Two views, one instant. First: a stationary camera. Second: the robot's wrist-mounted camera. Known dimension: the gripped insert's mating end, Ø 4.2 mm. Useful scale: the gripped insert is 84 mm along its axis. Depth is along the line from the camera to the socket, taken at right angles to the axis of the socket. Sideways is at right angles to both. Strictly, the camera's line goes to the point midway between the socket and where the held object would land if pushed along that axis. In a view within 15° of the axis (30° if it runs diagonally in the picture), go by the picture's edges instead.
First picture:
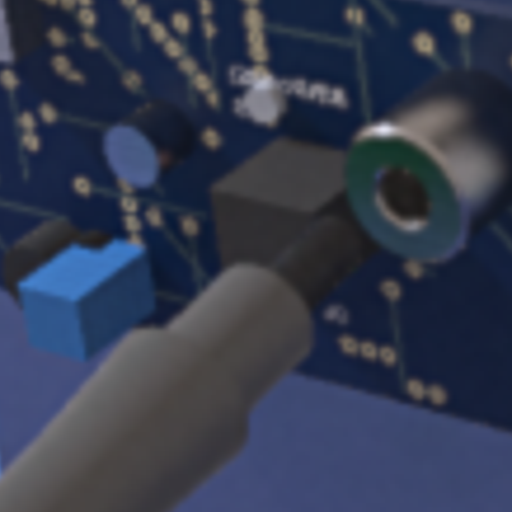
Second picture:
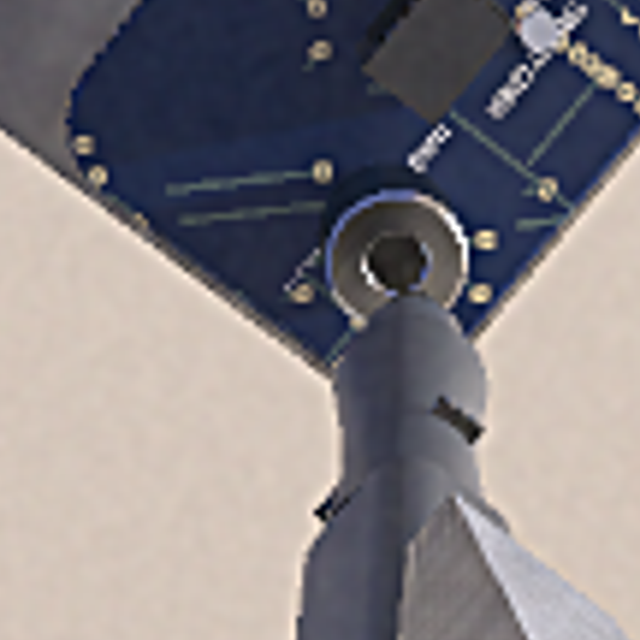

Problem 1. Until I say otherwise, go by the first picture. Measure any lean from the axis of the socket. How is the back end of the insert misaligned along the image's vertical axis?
Tilted down

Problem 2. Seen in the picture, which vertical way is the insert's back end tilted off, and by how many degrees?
Down, 5°

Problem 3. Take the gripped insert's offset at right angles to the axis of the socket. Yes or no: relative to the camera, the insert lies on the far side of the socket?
No
